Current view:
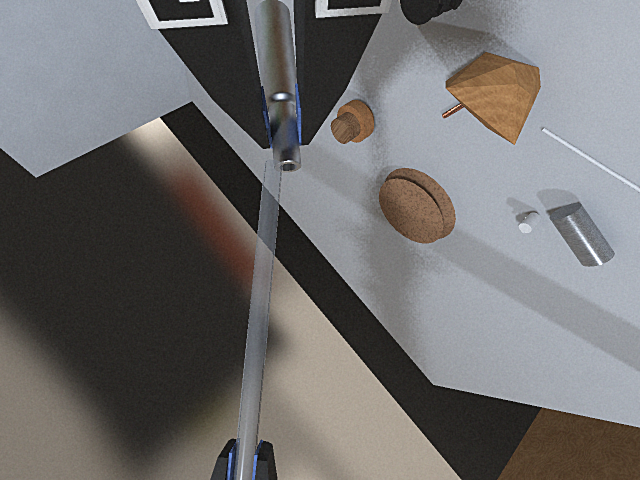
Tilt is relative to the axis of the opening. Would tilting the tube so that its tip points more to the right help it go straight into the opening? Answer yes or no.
no
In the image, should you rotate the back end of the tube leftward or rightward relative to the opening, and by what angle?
Rightward, 10°
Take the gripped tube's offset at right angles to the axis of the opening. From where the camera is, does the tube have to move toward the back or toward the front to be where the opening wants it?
back
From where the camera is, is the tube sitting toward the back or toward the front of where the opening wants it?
front
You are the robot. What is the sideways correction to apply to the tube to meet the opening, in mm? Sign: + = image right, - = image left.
+6.2 mm
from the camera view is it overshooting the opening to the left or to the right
to the left
